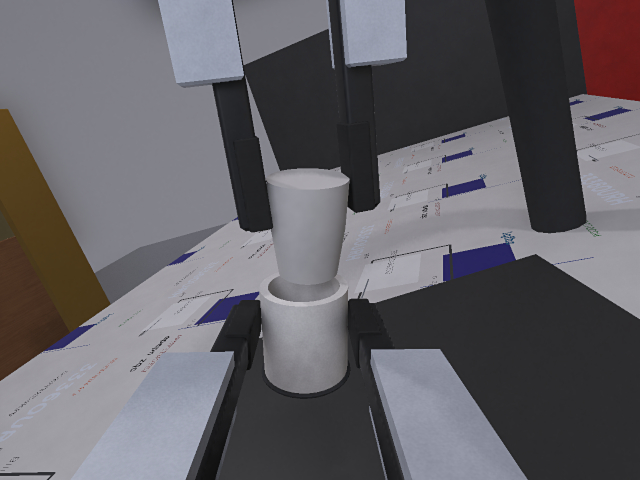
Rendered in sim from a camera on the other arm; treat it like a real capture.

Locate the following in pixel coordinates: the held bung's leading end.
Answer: (308, 270)
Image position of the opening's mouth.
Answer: (303, 285)
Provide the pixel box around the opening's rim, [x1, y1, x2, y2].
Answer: [267, 271, 339, 302]
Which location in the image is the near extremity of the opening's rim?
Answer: (304, 302)
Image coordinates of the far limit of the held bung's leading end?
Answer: (307, 257)
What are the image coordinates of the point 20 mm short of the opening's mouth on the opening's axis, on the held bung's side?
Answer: (302, 242)
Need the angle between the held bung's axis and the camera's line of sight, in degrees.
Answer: 62.6°
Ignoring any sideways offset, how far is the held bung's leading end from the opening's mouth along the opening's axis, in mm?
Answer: 7.4 mm
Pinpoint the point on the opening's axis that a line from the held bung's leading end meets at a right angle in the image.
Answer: (303, 269)
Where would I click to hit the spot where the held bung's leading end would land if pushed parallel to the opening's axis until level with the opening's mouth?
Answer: (308, 285)
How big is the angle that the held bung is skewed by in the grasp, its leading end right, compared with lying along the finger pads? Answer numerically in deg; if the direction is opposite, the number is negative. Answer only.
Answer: -6.1
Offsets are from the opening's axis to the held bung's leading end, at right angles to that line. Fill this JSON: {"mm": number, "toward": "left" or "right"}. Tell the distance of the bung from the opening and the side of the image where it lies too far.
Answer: {"mm": 2.0, "toward": "right"}
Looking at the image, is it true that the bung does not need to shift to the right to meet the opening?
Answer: Yes
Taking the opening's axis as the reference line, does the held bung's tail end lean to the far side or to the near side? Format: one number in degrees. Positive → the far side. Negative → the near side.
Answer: -4.2
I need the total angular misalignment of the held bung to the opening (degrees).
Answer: 4.3°
